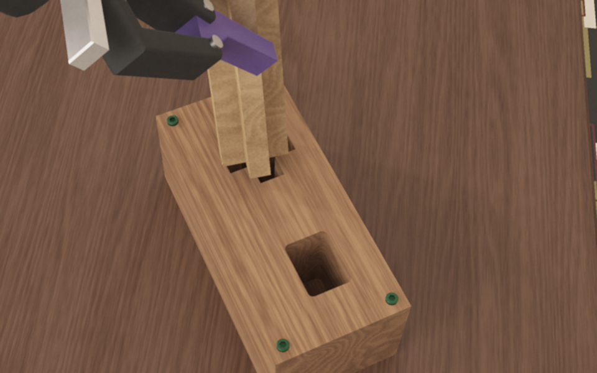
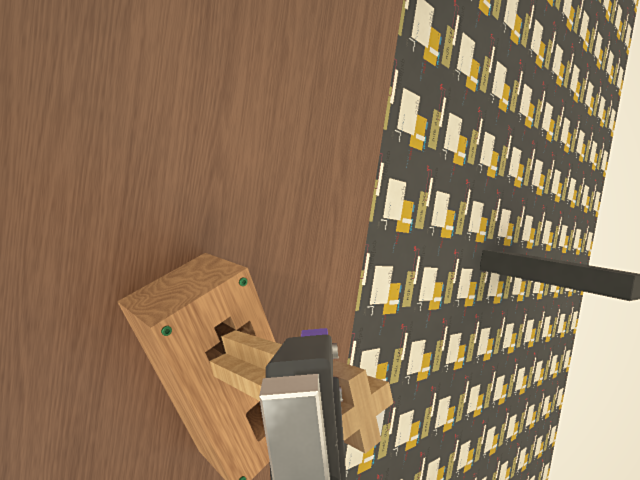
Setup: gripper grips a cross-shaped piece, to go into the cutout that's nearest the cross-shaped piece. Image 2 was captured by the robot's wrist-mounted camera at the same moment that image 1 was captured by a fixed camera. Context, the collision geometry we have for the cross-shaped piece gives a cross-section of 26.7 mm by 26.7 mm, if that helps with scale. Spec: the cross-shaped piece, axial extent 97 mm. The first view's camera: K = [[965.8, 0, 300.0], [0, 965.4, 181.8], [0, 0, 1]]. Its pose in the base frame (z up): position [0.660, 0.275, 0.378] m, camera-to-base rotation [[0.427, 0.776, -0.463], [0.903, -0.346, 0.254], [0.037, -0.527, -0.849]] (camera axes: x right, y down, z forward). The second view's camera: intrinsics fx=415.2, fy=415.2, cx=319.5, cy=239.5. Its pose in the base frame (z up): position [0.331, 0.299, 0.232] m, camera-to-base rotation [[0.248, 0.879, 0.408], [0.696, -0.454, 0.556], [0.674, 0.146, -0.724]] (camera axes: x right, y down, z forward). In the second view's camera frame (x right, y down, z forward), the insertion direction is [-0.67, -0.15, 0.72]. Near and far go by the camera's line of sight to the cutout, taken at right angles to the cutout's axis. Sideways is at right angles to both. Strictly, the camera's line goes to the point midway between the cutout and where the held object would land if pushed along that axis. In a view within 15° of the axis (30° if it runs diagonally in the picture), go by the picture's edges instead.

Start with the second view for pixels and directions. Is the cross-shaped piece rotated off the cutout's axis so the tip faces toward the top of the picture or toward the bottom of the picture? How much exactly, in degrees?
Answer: 5° down
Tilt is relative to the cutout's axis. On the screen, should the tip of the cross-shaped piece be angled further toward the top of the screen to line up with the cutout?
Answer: Yes
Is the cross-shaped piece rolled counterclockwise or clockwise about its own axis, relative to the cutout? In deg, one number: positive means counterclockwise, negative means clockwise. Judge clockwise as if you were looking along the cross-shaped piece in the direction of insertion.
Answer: -12
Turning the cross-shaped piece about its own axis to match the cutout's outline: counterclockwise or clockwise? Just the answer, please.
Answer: Counterclockwise
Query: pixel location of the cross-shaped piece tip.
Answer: x=235, y=357
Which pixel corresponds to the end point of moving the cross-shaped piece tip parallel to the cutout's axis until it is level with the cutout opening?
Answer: x=228, y=353
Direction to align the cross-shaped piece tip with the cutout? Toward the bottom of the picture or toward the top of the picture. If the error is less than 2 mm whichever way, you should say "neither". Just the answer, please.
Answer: Up
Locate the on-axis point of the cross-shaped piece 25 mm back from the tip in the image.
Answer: x=259, y=367
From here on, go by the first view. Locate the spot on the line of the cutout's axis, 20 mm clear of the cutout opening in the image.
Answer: x=257, y=123
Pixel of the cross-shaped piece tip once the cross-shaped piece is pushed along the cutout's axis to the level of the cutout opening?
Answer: x=253, y=161
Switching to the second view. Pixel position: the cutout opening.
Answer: x=231, y=343
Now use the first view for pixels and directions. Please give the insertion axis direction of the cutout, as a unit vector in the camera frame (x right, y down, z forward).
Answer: [-0.04, 0.53, 0.85]
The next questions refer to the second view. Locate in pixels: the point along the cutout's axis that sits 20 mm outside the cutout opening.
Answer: x=252, y=356
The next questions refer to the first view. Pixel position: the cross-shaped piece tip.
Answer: x=253, y=153
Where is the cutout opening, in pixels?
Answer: x=257, y=151
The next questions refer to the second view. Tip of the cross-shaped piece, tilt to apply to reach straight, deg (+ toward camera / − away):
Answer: 10°
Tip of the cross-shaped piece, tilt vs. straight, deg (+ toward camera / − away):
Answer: -10°
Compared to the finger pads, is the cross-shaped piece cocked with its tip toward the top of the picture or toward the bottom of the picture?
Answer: Down
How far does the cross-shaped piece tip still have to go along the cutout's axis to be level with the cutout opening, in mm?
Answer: 6.4 mm
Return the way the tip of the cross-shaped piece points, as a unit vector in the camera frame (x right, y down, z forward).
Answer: [-0.62, 0.03, 0.79]
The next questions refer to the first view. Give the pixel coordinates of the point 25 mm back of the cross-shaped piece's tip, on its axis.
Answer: x=249, y=107
